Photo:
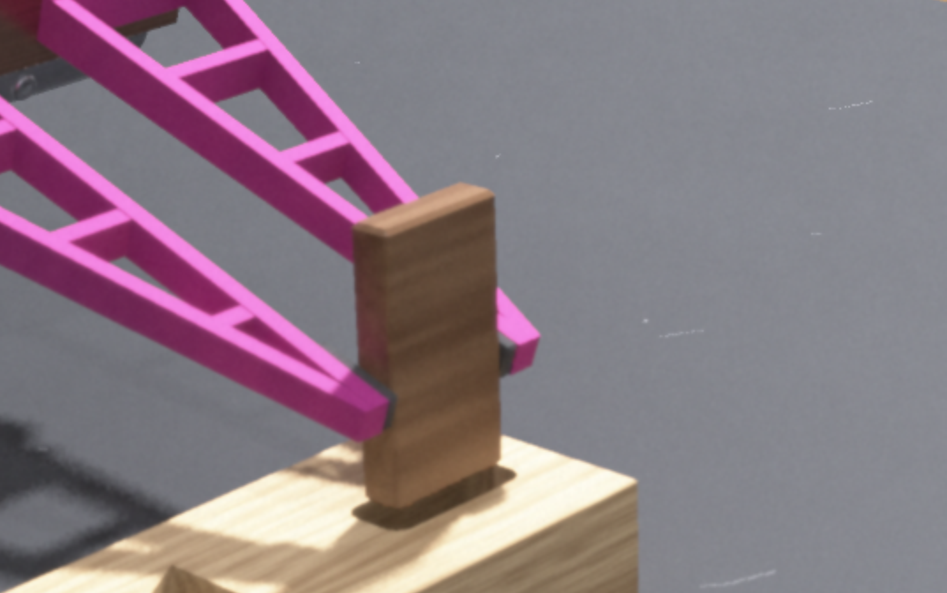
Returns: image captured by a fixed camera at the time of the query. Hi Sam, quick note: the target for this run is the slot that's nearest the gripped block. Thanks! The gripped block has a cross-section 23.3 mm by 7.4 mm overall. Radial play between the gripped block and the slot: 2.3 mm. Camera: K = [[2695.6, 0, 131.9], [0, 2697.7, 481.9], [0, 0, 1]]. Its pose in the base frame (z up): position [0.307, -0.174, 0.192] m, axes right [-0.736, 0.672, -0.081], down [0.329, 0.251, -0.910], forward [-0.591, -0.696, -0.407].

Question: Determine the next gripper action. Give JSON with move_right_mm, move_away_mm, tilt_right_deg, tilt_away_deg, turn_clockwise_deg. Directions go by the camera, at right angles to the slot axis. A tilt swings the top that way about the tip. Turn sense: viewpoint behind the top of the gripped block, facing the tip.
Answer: {"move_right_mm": 0.0, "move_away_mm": 0.0, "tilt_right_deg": 0, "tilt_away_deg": 0, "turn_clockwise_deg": 0}

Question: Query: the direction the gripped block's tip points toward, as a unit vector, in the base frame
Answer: [0.00, 0.00, -1.00]

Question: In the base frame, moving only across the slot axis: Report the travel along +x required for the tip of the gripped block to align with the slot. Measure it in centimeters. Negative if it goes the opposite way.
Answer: 0.00

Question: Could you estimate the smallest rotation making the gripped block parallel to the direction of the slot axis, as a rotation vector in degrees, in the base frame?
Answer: [0, 0, 0]

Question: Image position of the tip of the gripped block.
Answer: [434, 482]

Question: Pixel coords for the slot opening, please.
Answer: [434, 493]

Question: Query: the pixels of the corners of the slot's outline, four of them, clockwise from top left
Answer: [341, 512], [468, 454], [526, 473], [399, 534]

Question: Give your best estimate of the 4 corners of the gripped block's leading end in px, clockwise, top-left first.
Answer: [370, 500], [469, 454], [496, 464], [398, 510]

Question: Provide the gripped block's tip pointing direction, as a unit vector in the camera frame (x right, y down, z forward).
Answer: [0.08, 0.91, 0.41]

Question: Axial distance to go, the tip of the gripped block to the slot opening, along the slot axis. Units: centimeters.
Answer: 0.18 cm

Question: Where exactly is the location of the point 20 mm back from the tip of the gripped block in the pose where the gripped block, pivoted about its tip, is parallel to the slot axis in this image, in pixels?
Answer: [429, 359]

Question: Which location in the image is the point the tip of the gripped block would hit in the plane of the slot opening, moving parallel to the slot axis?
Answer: [434, 493]
